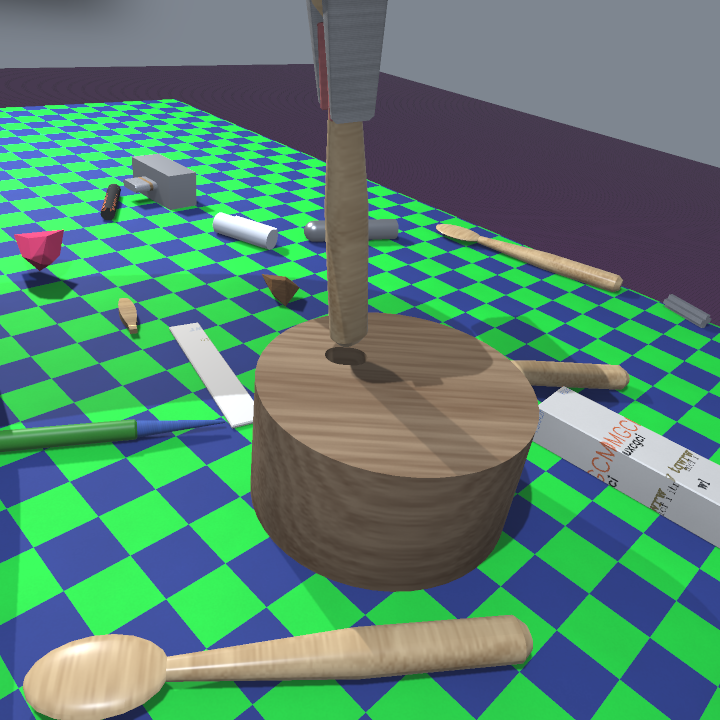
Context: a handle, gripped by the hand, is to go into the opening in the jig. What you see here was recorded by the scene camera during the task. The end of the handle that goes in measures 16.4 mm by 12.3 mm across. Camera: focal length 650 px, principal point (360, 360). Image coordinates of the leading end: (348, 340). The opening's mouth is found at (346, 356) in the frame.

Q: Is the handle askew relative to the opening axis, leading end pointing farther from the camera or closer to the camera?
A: farther
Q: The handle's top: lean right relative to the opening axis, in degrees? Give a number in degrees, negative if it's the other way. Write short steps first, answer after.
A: Leading end at (348, 340)
50 mm back along its center line: (347, 233)
If it were straight, that would be at (363, 226)
The difference has a component of 15.4 px left
At about 2.69 px/mm, that's 15.4 / 2.69 = 5.7 mm
Its top leans asin(5.7 / 50) = 7° that way, so its leading end points right
Answer: -7
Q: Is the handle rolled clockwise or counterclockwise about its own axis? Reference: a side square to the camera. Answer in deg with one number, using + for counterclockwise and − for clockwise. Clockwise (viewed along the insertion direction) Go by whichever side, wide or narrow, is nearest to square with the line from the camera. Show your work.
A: Across its leading end, its midline runs from (338, 344) to (358, 336)
Square to the camera, that would run from (337, 340) to (360, 340)
So it's rolled about 32° counterclockwise
Answer: 32
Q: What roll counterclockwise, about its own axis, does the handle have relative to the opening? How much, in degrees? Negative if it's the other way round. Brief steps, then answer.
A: Across its leading end, its midline runs from (338, 344) to (358, 336)
Matched to the opening, that would run from (337, 340) to (360, 340)
So it's rolled about 30° counterclockwise
Answer: 30
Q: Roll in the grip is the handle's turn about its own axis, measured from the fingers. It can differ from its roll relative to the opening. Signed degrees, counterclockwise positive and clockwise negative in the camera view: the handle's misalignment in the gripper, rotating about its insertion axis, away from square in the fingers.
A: 17°
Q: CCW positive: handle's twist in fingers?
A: +17°
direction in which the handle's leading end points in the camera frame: [0.00, 0.77, 0.64]
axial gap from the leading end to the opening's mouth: 6.3 mm
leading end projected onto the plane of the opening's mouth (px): (347, 353)
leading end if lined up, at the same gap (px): (347, 343)
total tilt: 10 degrees
